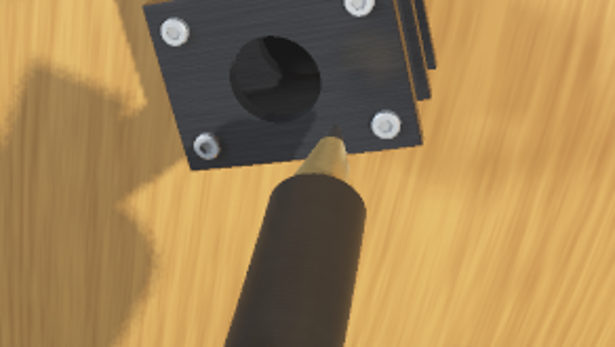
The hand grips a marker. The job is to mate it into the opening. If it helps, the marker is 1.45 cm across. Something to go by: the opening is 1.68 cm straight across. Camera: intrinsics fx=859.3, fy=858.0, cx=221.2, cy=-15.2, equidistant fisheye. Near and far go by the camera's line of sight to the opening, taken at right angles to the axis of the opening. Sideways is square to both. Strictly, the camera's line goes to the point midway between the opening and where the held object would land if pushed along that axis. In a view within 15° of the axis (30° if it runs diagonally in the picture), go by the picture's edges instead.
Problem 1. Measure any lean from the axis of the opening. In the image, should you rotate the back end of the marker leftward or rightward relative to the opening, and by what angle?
Leftward, 6.6°
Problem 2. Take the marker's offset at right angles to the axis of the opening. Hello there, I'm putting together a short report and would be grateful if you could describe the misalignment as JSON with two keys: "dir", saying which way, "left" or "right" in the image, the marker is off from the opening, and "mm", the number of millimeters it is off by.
{"dir": "right", "mm": 13.1}
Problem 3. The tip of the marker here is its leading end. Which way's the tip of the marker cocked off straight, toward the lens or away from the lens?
Toward
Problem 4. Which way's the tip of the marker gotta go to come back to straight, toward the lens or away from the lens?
Away
